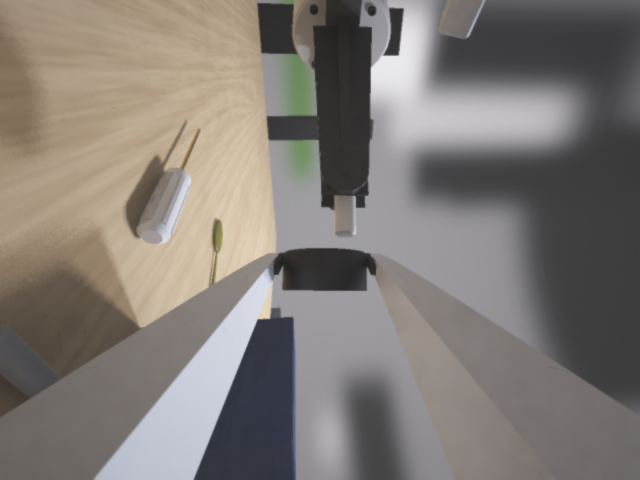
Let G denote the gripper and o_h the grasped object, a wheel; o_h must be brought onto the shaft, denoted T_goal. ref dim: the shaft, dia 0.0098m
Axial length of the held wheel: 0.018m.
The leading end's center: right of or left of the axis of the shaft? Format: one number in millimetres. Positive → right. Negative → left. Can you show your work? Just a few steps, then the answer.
Leading end at (325, 252), shaft at (345, 235)
Gap along the axis ≈ 6.9 mm
Pushed straight on, it lands at (325, 238)
Its miss has a component of 20.1 px left
Scale that way ≈ 2.11 px/mm
Offset = 20.1 / 2.11 = 9.5 mm
Answer: -9.5

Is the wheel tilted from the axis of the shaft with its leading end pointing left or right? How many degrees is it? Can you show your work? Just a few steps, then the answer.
Leading end at (325, 252)
10 mm back along its center line: (324, 274)
If it were straight, that would be at (324, 273)
The difference has a component of 0.1 px left
At about 2.12 px/mm, that's 0.1 / 2.12 = 0.0 mm
Its tail end leans asin(0.0 / 10) = 0° that way
Answer: 0°

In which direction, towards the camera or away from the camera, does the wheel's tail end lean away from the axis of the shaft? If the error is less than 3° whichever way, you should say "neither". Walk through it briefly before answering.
If it were straight, the wheel would be seen about 79° from end-on
It's seen about 84° from end-on
Its tail end leans 84 - 79 = 5° away from the camera, so its leading end points towards the camera
Answer: away
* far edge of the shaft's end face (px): (345, 237)
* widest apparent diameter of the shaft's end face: 16 px
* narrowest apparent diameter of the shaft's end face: 4 px
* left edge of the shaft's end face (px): (337, 235)
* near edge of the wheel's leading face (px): (323, 247)
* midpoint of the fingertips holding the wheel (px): (324, 257)
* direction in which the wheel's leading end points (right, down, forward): [0.01, -0.99, 0.16]
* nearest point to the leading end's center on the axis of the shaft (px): (345, 250)
